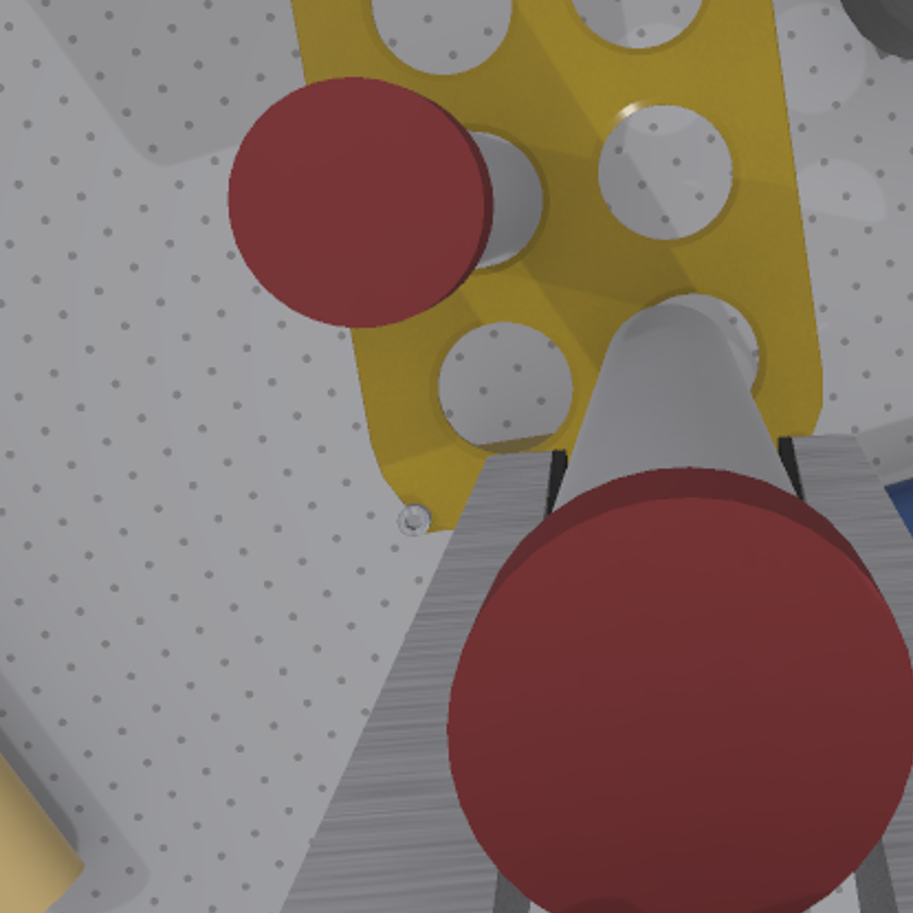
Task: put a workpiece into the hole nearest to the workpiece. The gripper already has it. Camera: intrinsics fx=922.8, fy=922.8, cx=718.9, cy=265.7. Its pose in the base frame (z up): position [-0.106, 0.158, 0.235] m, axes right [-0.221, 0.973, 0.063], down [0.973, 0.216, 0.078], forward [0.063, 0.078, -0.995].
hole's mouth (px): (693, 360)
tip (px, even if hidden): (669, 366)
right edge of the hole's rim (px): (759, 359)
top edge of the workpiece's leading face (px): (669, 309)
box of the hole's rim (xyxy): [626, 294, 759, 425]
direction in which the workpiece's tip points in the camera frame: [-0.06, -0.08, 0.99]
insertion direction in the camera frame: [-0.06, -0.08, 0.99]
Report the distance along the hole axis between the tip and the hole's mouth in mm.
Hard to tell when looking along the axis: probably 0 to 7 mm. A look from the side would settle it.
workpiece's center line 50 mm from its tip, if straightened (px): (672, 443)
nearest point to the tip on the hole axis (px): (693, 362)
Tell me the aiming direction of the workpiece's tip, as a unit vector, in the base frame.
[0.00, 0.00, -1.00]
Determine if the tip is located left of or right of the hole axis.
left
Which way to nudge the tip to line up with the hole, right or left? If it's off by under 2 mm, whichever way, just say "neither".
right
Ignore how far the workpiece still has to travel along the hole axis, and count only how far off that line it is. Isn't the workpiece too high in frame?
No
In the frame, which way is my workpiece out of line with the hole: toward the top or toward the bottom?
bottom
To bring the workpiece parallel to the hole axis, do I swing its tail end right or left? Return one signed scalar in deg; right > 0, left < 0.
0
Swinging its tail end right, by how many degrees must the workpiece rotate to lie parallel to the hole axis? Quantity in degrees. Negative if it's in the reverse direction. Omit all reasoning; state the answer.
0
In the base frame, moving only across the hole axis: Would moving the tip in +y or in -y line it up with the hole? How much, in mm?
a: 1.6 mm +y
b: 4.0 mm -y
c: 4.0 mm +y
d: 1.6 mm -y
c
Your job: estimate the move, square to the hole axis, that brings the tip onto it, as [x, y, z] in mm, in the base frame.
[-1.7, 4.0, 0.0]
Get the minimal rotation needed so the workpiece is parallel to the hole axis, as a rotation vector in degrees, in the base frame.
[0, 0, 0]
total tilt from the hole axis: 0°
